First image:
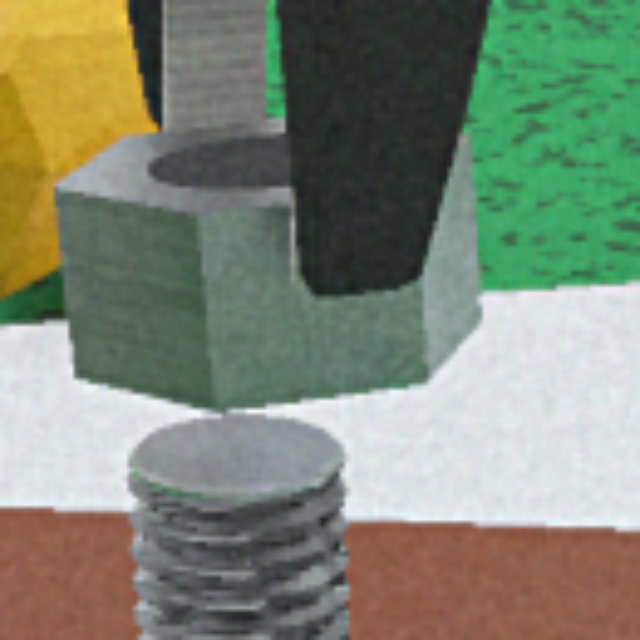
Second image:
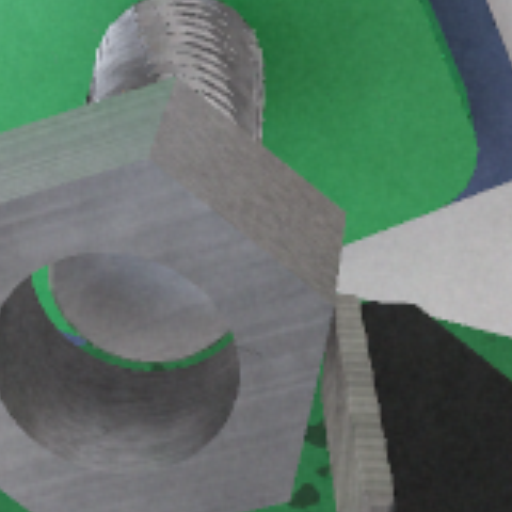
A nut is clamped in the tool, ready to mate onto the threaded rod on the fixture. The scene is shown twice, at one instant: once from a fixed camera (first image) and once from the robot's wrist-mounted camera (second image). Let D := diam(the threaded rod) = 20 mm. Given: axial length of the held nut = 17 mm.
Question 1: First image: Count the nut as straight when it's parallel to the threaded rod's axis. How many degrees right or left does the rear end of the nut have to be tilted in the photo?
3° right.

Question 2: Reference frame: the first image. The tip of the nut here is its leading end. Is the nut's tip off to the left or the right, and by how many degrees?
The right, 3°

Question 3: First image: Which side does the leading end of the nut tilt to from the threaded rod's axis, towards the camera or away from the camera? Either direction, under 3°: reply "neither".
Towards

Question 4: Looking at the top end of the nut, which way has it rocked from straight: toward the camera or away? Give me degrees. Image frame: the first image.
Away from the camera, 4°

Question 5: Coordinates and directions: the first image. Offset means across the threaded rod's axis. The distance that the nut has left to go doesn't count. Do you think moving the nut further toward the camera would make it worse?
No

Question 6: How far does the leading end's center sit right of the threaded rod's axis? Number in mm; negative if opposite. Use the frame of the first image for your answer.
4.3

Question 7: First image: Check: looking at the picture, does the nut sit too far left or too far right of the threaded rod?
Too far right
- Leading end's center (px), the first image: [280, 352]
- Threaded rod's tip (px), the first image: [236, 449]
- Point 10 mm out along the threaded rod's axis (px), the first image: [231, 341]
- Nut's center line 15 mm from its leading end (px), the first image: [266, 184]
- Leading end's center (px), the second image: [144, 269]
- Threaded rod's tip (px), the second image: [149, 275]
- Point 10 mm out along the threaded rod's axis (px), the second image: [142, 325]
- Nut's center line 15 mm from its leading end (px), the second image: [117, 354]
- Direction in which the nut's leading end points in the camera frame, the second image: [0.18, -0.49, 0.85]
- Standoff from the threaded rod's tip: 8.3 mm
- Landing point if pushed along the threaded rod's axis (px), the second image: [150, 230]
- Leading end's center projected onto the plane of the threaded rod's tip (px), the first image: [283, 441]

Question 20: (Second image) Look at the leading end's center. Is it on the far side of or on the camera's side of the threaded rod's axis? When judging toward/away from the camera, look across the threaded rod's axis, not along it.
Camera's side

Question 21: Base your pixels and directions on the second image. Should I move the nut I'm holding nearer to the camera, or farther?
I should move it farther.
